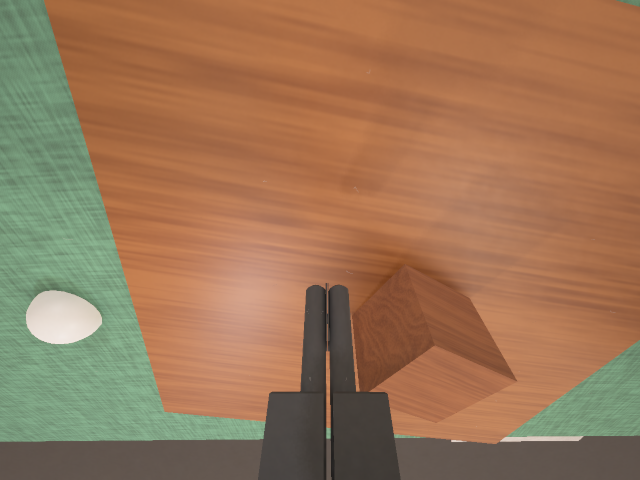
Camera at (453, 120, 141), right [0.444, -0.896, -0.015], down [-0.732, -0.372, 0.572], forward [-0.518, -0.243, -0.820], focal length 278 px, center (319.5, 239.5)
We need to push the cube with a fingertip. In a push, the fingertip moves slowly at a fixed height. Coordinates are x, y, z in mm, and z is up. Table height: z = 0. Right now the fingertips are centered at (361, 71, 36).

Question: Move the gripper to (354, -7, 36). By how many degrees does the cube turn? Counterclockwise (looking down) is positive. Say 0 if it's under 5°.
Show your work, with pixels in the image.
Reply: The push goes from (327, 288) to (437, 339).
In the image, it goes mostly right.
The center of mass is at (420, 343). Projected to the push's height, it's at (423, 351).
The push's line passes above the center of mass.
Pushing right, above the center of mass, turns it clockwise.
Answer: -32
